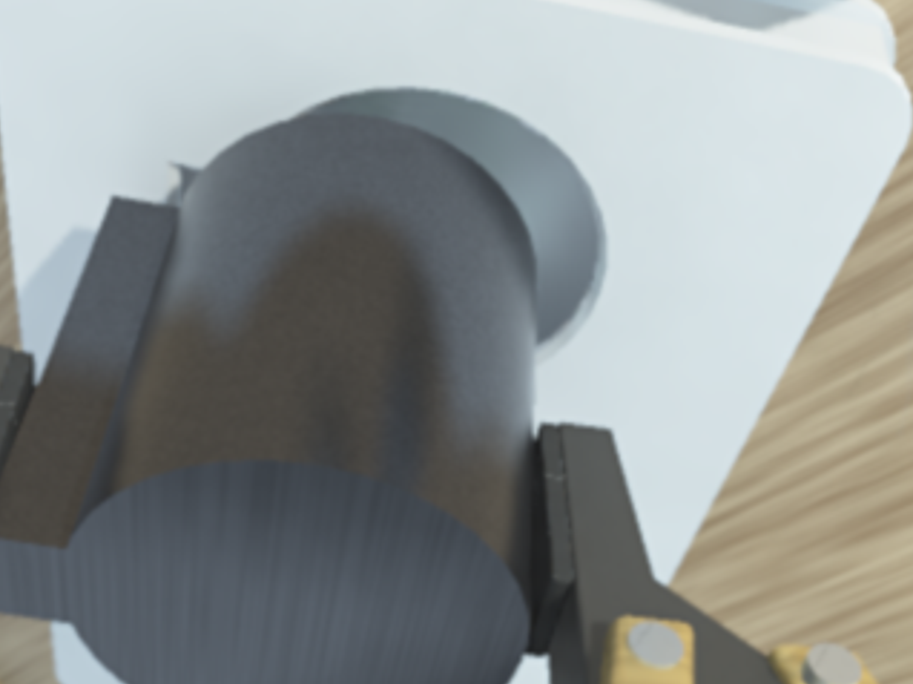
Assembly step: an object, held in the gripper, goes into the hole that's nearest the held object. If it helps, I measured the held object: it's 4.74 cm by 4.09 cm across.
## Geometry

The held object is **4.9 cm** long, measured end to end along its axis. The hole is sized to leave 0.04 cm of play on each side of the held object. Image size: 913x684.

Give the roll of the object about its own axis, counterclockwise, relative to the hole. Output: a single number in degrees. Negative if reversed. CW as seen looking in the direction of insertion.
0.3

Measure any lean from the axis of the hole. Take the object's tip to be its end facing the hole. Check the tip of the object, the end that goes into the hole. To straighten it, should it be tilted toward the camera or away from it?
Toward the camera
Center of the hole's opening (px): [414, 258]
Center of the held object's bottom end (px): [354, 278]
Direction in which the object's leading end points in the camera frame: [0.07, -0.76, 0.65]
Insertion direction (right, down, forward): [0.08, -0.78, 0.62]
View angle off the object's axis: 38.3 degrees
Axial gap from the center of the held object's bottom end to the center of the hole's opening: 5 mm
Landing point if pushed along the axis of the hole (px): [359, 249]
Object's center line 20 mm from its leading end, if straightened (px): [331, 406]
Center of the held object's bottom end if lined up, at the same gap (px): [411, 287]
